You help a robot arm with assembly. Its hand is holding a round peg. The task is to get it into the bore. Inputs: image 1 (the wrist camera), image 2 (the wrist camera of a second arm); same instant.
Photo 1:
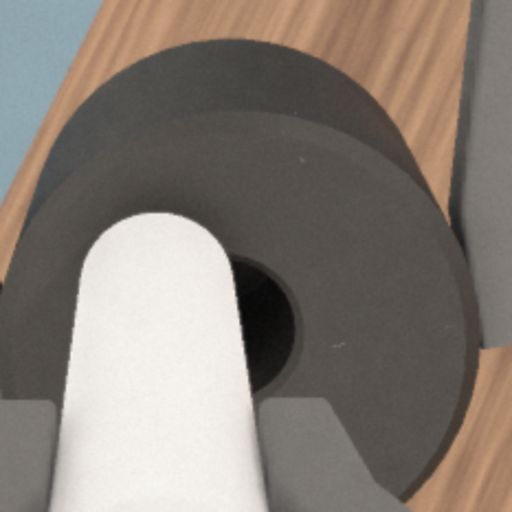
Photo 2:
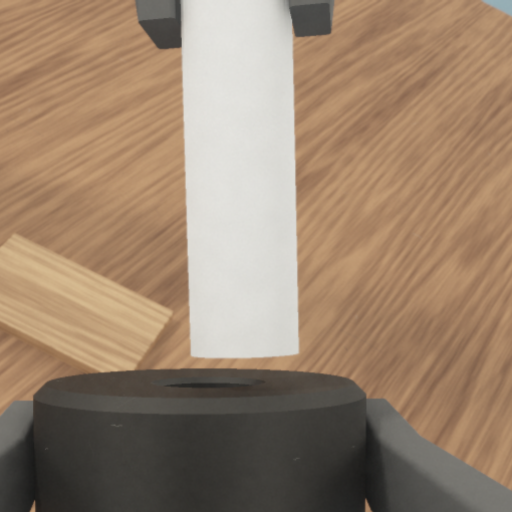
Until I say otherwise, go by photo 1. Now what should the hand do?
Move the round peg 7.2 mm to the right and 7.2 mm further from the camera. Then guide it straight in.
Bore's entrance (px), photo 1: (220, 333)
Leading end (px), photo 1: (156, 286)
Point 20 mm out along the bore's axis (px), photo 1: (223, 397)
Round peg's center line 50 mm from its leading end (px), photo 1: (158, 463)
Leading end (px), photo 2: (244, 353)
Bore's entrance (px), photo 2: (208, 382)
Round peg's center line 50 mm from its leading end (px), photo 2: (236, 26)
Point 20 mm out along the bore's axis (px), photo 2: (207, 262)
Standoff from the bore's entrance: 5.2 mm
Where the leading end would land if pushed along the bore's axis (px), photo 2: (244, 386)
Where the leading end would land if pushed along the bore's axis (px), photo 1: (157, 272)
